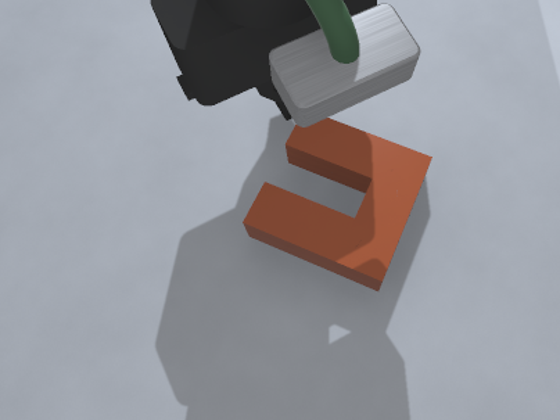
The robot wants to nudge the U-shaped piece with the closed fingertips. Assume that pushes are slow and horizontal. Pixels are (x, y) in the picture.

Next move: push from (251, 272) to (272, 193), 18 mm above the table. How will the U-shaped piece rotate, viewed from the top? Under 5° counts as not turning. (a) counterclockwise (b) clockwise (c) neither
b
